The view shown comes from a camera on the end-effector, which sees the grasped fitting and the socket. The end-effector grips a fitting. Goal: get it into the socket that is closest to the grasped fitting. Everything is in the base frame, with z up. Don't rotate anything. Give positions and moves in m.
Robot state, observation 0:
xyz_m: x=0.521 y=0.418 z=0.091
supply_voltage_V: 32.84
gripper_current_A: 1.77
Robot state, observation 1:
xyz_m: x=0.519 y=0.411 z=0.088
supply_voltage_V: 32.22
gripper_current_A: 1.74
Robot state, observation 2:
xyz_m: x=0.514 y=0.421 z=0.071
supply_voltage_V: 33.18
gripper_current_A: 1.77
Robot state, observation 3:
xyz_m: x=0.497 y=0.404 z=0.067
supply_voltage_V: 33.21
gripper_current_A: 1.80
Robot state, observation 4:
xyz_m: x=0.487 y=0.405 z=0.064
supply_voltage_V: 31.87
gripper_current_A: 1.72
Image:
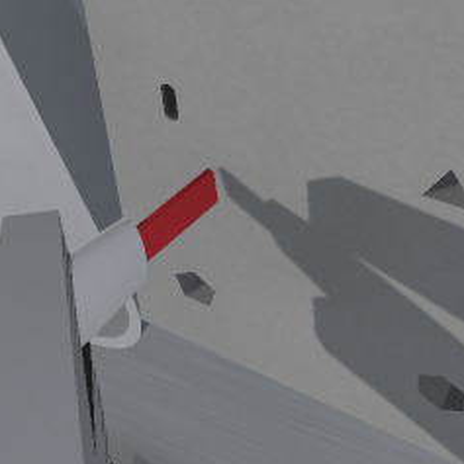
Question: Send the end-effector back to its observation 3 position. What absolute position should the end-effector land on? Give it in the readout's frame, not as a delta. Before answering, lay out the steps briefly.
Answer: Now at x=0.487 y=0.405 z=0.064
Move by x=0.010 y=-0.001 z=0.003
x: 0.487 + 0.010 = 0.497
y: 0.405 - 0.001 = 0.404
z: 0.064 + 0.003 = 0.067
Answer: x=0.497 y=0.404 z=0.067
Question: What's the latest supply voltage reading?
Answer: 31.87 V
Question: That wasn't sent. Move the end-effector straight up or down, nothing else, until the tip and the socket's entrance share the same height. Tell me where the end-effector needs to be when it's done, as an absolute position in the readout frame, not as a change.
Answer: x=0.487 y=0.405 z=0.063
